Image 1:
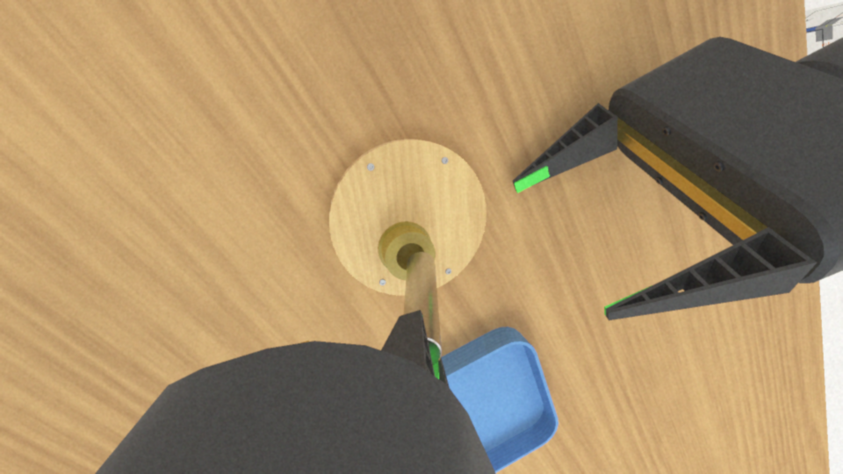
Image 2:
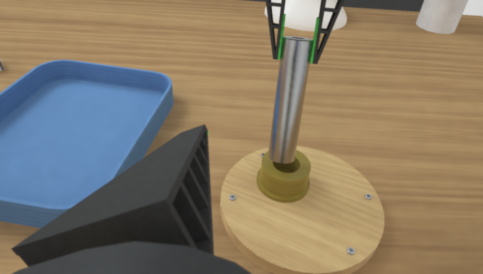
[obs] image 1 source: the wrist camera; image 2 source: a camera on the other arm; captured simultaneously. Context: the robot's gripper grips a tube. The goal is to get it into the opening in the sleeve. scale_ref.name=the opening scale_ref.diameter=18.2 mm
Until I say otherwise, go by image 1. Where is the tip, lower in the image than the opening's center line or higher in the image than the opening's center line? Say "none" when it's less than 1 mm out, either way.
Lower

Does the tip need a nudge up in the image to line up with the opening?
Yes

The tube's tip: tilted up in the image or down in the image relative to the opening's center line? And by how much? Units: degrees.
7 degrees up

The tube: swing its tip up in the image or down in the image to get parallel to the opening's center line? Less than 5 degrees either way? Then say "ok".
Down
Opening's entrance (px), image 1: (410, 257)
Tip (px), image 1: (421, 264)
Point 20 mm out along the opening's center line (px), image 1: (418, 269)
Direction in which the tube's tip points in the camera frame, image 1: [0.00, -0.43, 0.90]
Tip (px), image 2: (281, 157)
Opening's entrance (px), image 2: (286, 163)
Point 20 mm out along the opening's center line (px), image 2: (290, 139)
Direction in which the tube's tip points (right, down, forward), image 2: [-0.09, 0.92, 0.37]
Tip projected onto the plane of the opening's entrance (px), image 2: (279, 165)
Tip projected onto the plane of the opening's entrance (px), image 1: (418, 259)
